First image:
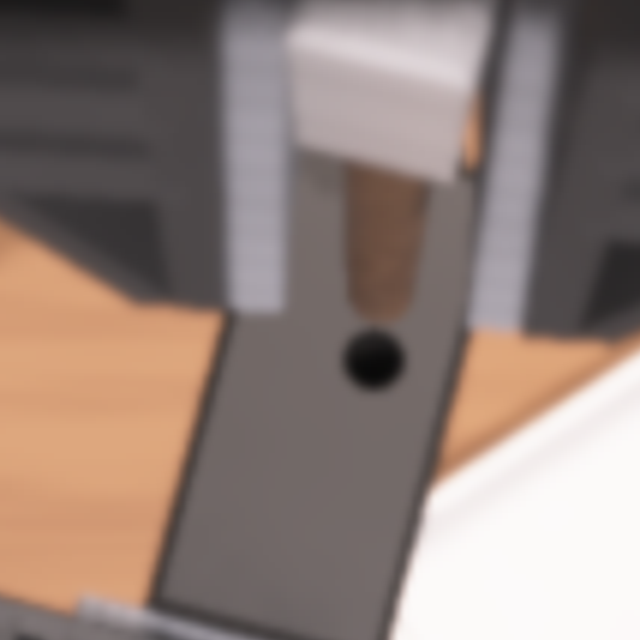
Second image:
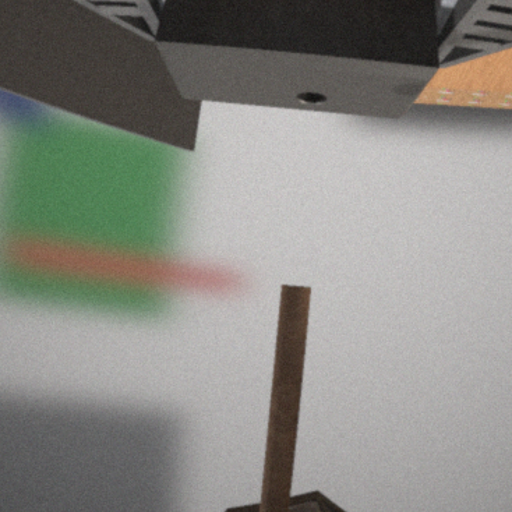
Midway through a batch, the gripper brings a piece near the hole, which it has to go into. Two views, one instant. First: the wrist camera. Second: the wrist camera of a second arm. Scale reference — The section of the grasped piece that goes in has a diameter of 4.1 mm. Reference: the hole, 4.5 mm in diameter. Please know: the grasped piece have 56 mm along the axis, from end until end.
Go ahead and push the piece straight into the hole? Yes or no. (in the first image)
Yes. It's lined up and straight, so slide it straight in.
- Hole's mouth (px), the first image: [374, 360]
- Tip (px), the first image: [380, 290]
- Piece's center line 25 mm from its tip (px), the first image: [387, 193]
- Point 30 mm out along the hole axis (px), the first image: [381, 283]
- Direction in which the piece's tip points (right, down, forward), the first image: [0.00, 0.06, 1.00]
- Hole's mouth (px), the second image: [311, 98]
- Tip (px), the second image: [296, 286]
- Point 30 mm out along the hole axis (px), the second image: [294, 300]
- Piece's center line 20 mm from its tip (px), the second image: [283, 421]
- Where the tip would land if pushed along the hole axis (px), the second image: [311, 98]
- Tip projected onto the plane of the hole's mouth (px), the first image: [374, 360]
